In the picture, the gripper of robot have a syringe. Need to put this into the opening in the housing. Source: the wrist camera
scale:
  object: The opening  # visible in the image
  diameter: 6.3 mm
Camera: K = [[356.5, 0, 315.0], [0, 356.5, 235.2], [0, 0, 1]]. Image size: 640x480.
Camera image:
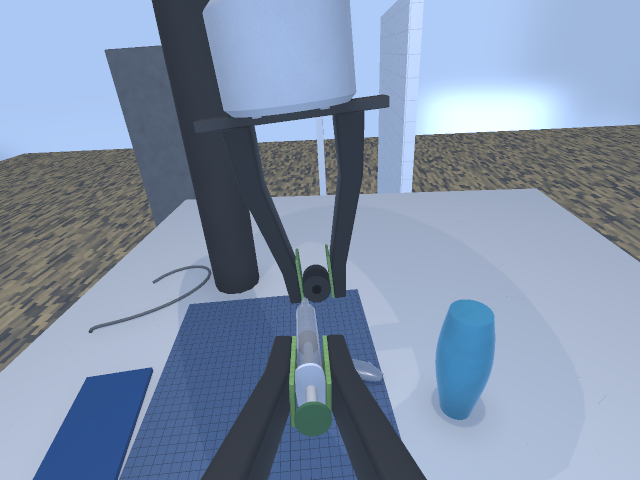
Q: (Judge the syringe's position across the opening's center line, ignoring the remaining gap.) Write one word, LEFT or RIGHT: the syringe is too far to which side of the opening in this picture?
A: LEFT
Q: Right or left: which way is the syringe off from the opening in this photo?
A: It's off to the left.
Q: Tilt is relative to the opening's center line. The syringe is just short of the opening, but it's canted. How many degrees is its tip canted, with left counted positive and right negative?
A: +2°
